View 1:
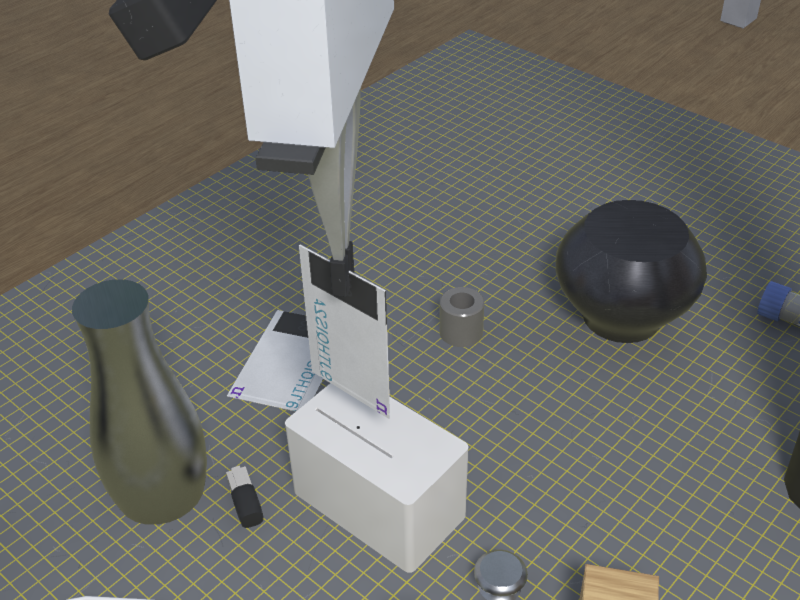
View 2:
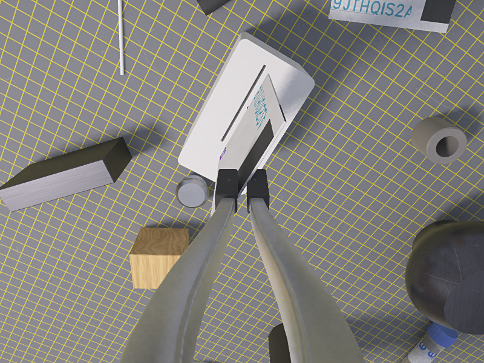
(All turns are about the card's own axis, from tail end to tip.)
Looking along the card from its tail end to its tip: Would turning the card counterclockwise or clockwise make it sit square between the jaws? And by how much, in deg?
29 degrees counterclockwise

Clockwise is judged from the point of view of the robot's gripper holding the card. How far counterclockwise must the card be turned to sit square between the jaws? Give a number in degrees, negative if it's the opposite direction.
29

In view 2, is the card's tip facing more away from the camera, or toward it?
away

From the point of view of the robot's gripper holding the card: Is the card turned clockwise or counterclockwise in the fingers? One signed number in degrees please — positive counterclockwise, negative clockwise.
-29

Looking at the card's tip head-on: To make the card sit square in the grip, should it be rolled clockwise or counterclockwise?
clockwise
